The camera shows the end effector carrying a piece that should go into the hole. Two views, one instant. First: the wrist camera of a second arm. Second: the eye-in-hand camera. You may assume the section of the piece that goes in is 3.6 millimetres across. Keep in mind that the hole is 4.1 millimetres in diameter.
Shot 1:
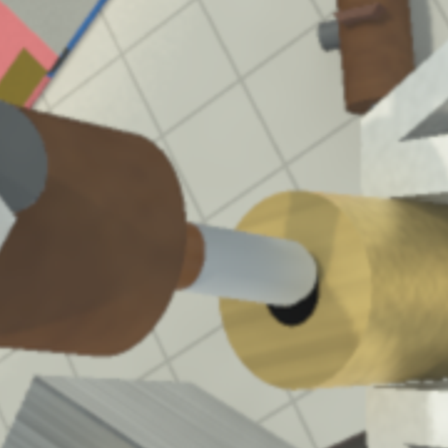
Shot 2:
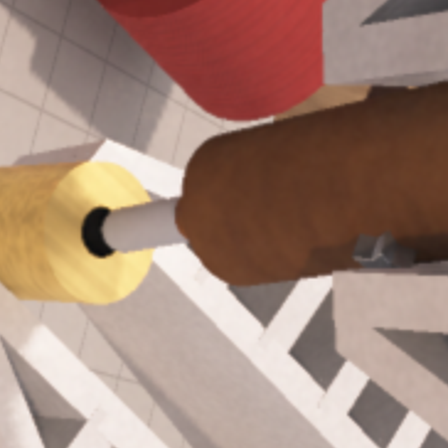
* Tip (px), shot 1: (298,274)
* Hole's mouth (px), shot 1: (291,290)
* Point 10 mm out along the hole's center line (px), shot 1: (163,288)
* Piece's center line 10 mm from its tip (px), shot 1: (161,252)
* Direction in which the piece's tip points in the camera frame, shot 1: [0.71, 0.10, 0.70]
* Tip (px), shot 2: (115,231)
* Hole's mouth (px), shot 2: (101,232)
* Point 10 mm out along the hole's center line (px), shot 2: (188,231)
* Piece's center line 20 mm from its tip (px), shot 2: (306,196)
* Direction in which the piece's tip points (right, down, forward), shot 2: [-0.69, 0.14, 0.71]
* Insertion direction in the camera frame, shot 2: [-0.68, 0.03, 0.74]
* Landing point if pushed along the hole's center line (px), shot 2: (113,231)
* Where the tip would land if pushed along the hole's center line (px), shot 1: (302,274)
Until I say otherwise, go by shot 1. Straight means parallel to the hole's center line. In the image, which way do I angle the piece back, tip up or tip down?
Tip up
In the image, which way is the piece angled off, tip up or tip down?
Tip down
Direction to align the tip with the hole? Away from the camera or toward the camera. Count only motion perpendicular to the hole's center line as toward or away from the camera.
Away
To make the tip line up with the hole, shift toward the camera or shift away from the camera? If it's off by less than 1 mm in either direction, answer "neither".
neither
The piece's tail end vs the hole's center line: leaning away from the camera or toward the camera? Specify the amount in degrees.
4 degrees away
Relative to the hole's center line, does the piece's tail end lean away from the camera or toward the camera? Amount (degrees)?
4 degrees away
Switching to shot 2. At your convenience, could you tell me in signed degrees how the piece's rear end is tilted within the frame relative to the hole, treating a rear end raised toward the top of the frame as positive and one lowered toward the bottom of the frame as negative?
+7°
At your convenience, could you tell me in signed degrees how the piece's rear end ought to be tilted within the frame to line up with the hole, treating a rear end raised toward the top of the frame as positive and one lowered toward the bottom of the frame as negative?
-7°
